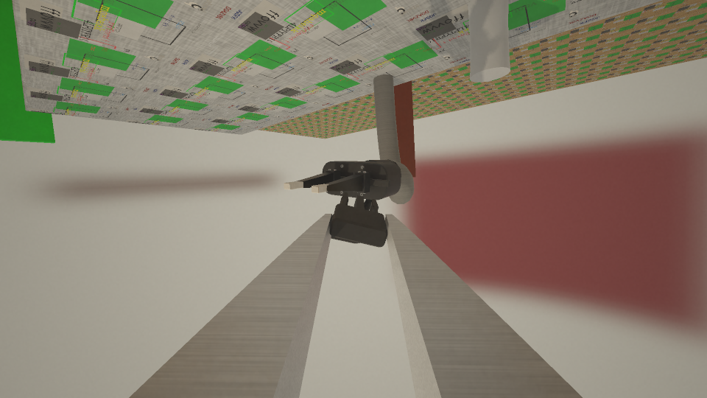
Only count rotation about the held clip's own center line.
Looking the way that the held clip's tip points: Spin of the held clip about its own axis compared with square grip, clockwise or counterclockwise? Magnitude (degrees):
14 deg clockwise
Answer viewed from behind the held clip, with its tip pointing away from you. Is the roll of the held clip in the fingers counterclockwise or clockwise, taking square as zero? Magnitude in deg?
14 deg clockwise
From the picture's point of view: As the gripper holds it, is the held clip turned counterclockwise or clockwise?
clockwise
